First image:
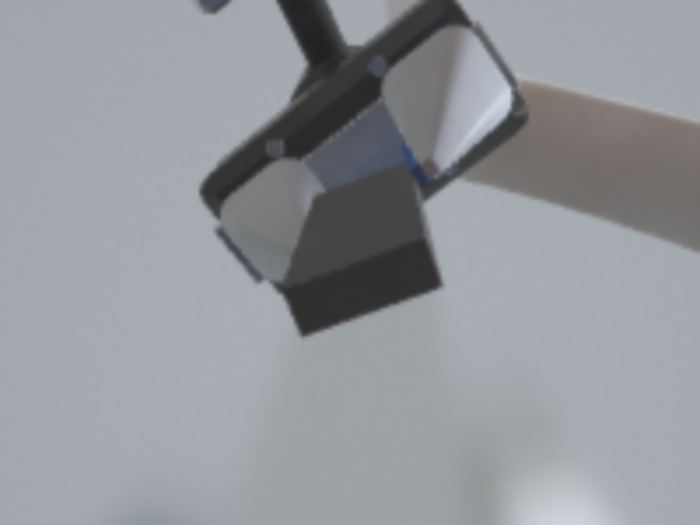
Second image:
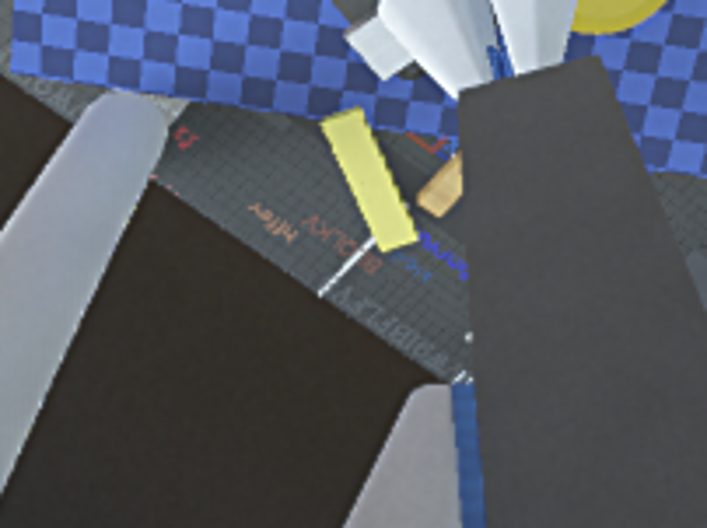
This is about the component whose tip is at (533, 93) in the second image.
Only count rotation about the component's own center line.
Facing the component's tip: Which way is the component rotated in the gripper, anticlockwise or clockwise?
Clockwise

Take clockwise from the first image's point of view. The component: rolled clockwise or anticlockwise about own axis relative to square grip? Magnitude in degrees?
Clockwise, 17°
